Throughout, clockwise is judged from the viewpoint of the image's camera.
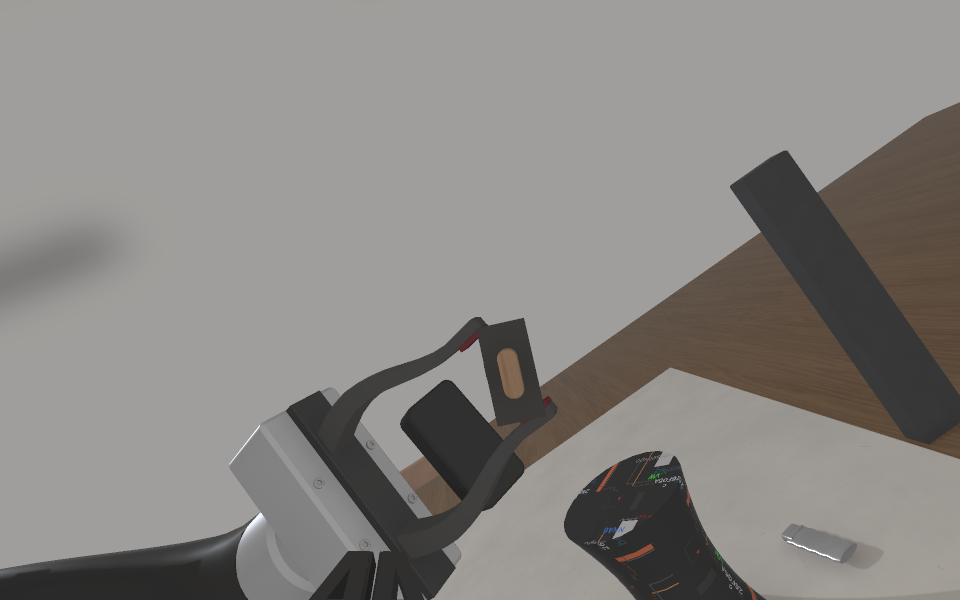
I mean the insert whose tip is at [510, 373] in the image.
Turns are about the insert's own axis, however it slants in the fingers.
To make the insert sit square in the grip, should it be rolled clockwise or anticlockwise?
anticlockwise

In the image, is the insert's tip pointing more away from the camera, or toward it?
toward

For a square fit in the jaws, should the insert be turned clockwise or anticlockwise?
anticlockwise
